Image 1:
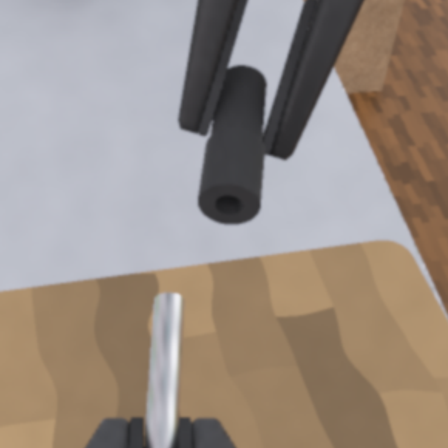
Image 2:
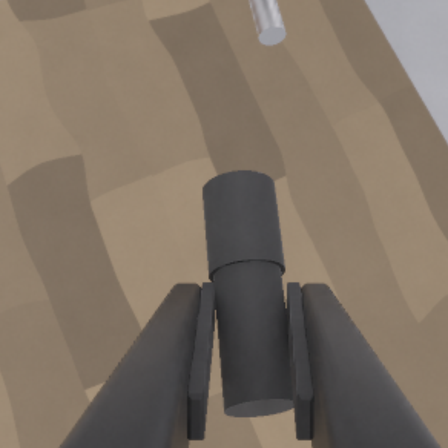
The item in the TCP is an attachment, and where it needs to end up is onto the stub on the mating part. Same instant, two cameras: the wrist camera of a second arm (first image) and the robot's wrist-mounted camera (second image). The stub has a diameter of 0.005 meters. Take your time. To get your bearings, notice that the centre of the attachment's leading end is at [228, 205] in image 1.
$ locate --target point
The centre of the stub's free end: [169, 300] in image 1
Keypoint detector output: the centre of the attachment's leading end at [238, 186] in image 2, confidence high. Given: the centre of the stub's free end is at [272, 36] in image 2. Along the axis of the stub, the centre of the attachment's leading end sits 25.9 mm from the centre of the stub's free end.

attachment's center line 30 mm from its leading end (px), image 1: [240, 101]
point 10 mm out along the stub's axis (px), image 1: [172, 250]
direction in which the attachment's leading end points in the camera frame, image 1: [-0.14, 0.73, -0.67]
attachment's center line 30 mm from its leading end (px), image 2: [256, 369]
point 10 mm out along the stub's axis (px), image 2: [284, 79]
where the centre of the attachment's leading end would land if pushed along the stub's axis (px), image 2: [212, 67]
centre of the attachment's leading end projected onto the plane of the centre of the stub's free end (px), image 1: [227, 326]
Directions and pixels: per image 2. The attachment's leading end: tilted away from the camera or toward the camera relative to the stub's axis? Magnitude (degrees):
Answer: toward, 4 degrees
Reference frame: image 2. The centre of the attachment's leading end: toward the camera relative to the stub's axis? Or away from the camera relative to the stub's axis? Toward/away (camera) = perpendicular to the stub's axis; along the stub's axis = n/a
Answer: away
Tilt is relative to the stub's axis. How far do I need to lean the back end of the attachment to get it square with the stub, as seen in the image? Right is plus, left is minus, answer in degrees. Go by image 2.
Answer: 6°
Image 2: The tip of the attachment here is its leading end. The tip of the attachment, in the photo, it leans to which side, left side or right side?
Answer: right
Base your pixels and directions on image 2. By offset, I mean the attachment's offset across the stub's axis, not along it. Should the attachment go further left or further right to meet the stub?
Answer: right
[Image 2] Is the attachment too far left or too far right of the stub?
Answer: left
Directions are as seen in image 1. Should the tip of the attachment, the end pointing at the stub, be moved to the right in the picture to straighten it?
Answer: Yes
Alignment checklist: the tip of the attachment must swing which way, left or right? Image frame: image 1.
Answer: right
